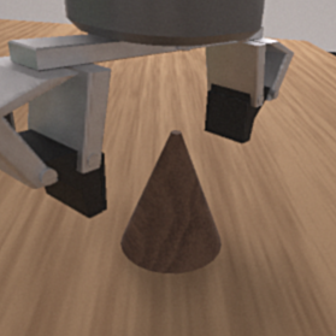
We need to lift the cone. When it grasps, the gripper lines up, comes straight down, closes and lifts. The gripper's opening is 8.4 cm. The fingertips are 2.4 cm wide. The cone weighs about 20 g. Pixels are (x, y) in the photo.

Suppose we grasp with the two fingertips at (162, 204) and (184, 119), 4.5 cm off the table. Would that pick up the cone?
Yes.
